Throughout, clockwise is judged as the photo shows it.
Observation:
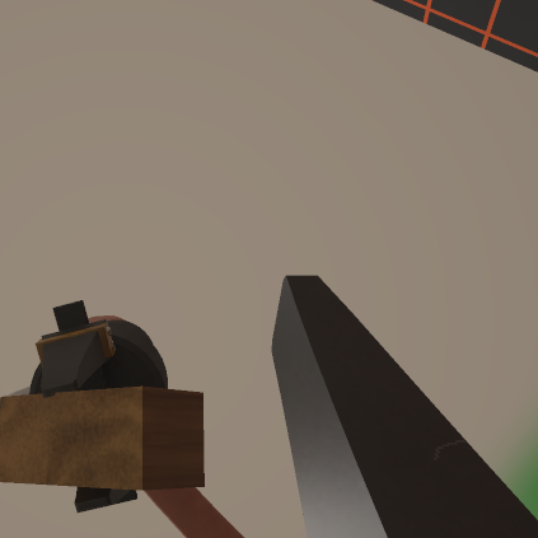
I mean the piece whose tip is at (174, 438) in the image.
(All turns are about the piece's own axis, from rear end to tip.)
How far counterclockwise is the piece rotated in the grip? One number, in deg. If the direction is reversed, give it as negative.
-23
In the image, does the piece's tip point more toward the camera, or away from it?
toward
